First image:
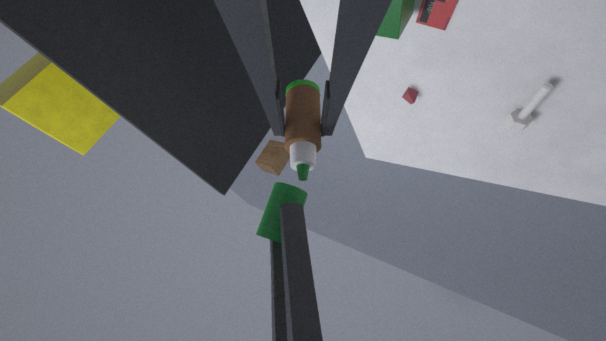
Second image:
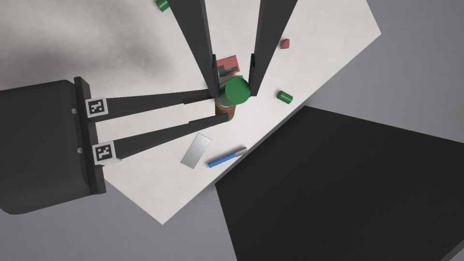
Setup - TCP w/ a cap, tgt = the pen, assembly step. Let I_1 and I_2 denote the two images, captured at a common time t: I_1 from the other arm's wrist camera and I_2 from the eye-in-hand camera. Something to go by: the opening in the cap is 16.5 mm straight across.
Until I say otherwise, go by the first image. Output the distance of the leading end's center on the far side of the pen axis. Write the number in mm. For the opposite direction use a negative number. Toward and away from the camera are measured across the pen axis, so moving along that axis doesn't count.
-1.5

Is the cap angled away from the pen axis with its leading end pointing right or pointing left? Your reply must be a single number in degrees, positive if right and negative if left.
+18

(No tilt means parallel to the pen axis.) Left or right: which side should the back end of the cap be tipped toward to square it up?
Right

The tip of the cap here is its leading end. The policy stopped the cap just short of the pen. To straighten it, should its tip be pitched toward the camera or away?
Its tip should be pitched away from the camera.

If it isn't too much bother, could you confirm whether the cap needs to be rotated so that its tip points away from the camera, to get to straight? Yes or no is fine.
Yes
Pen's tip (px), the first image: (302, 179)
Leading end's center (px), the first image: (291, 188)
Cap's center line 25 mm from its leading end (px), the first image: (275, 233)
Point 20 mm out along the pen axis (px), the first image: (302, 214)
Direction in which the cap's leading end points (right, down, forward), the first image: [0.32, -0.91, 0.25]
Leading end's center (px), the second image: (227, 95)
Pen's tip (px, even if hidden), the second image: (226, 91)
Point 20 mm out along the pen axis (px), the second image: (227, 80)
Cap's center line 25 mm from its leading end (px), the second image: (236, 91)
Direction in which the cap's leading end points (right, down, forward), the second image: [-0.29, -0.04, 0.96]
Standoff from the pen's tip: 6.0 mm
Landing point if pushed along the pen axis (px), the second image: (226, 98)
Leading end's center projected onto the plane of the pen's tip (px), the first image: (291, 178)
